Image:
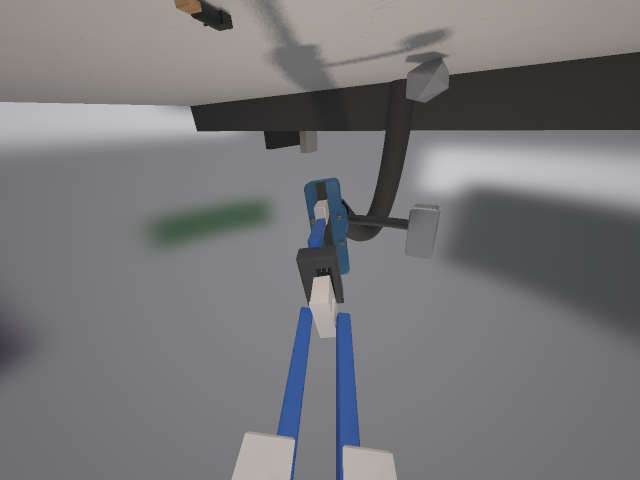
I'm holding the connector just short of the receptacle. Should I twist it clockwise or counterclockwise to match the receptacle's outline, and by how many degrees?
Clockwise, 3 degrees.
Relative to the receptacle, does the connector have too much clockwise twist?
No.
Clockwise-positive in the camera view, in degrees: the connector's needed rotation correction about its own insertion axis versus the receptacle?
3°
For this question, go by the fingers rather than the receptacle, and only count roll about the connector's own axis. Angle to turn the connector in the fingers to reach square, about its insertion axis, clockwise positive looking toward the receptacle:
+20°
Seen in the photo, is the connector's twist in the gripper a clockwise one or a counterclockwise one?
It's a counterclockwise twist.
